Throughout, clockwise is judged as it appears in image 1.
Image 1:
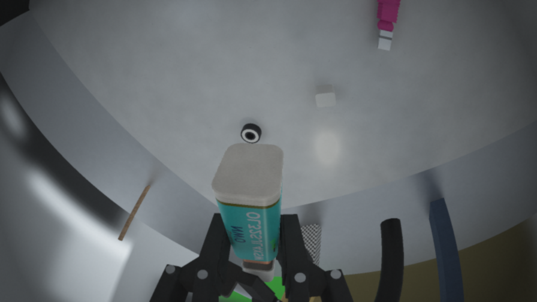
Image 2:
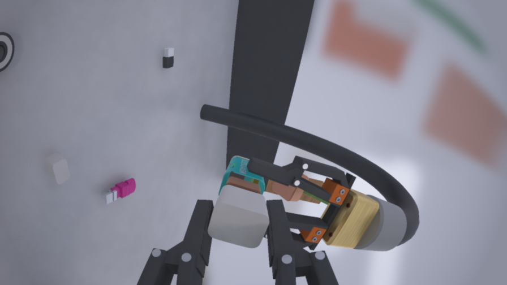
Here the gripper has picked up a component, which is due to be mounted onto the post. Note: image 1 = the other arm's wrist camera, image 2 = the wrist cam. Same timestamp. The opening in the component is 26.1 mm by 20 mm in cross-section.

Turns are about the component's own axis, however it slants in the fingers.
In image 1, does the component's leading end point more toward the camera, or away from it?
toward
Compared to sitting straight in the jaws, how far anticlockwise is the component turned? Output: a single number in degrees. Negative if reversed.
18
